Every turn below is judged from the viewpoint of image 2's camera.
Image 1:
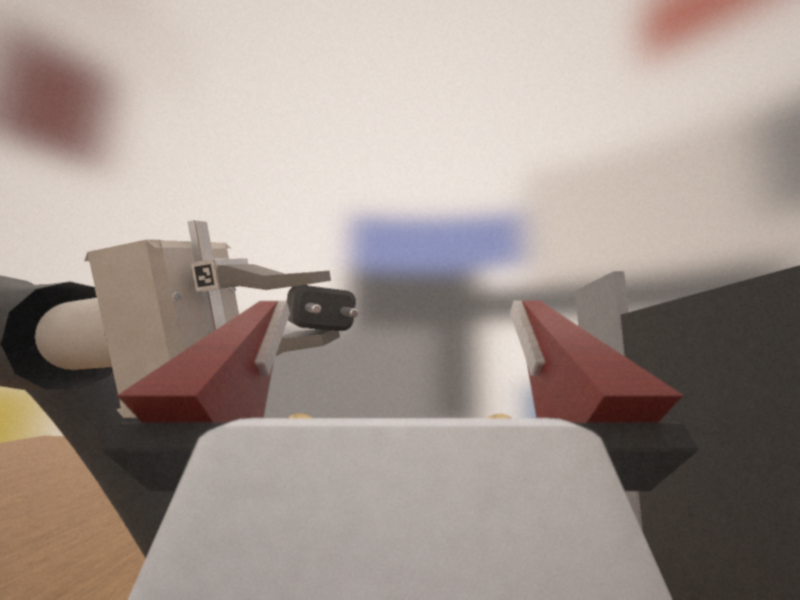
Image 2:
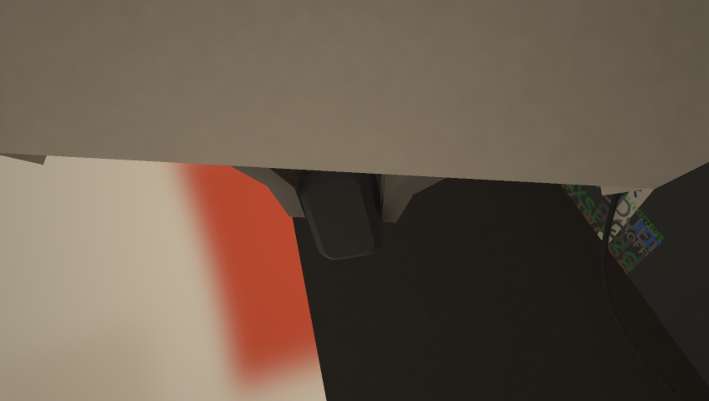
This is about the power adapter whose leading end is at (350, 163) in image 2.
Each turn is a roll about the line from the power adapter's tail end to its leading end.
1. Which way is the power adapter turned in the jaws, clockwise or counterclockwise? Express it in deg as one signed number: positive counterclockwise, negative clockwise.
+16

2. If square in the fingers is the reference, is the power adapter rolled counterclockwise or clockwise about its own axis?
Counterclockwise

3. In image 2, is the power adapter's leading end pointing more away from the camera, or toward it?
Away
